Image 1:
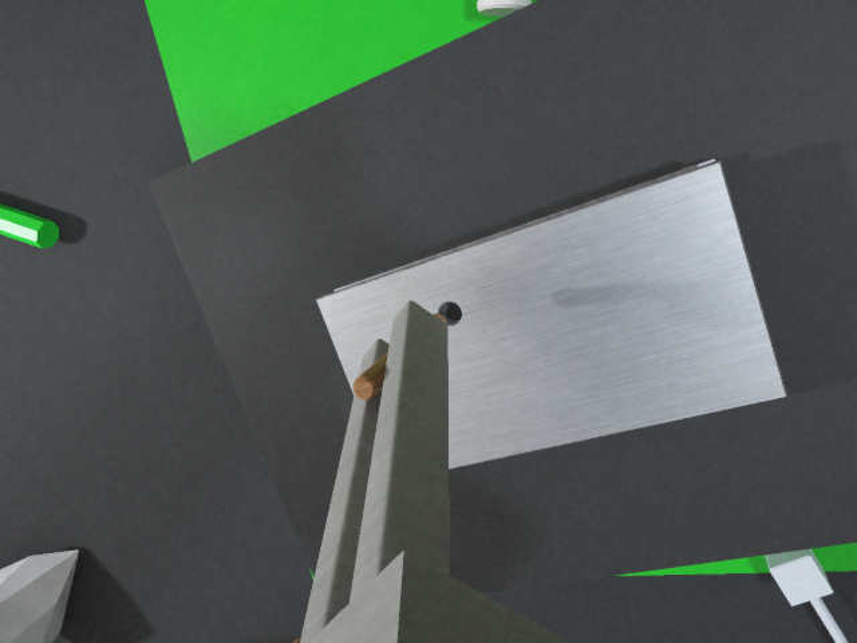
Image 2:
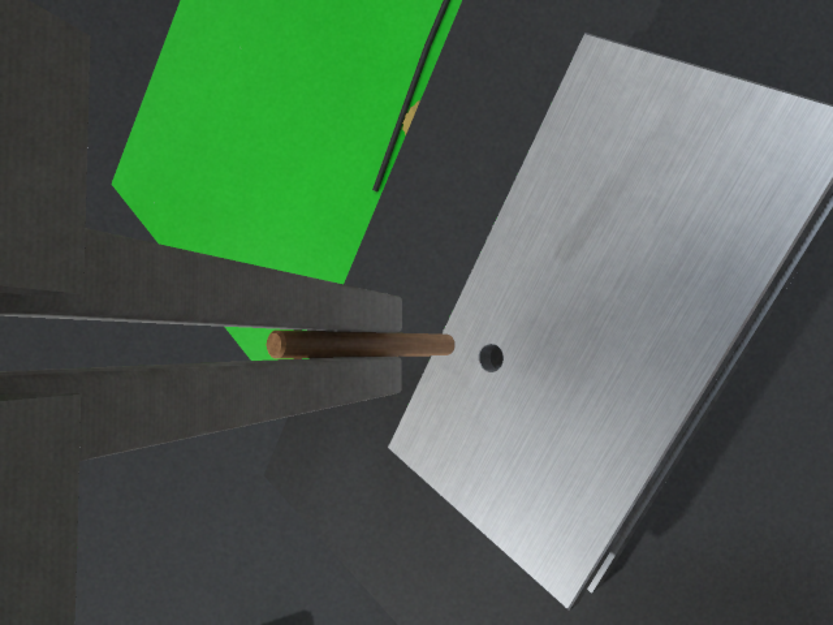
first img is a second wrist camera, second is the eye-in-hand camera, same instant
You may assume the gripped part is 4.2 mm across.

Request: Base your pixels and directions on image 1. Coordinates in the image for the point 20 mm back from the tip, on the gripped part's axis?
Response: [409, 347]
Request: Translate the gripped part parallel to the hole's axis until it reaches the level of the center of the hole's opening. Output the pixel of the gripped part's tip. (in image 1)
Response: [456, 305]
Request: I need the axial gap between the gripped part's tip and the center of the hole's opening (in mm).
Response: 16.3
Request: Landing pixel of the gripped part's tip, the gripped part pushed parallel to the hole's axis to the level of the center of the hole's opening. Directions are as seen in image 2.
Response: [490, 344]
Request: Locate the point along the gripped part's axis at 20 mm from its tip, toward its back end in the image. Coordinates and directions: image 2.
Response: [381, 344]
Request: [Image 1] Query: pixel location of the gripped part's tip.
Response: [438, 322]
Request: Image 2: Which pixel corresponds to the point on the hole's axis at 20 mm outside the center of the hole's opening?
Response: [436, 359]
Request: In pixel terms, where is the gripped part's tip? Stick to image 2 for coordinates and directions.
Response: [447, 344]
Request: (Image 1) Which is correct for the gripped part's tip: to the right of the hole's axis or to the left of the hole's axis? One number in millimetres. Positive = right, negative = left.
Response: +1.7
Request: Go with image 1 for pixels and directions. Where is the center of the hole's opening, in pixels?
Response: [449, 313]
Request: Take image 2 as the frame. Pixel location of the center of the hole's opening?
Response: [490, 357]
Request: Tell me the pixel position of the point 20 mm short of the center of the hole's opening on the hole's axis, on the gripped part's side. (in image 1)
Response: [426, 335]
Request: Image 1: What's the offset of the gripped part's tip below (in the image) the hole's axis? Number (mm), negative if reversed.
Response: -2.3
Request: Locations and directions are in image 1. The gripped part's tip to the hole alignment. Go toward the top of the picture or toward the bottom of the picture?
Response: Down
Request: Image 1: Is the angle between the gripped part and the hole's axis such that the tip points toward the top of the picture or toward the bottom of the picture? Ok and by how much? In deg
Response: 0.0 deg
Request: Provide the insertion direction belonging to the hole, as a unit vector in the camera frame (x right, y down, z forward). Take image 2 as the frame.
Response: [0.61, 0.04, 0.79]
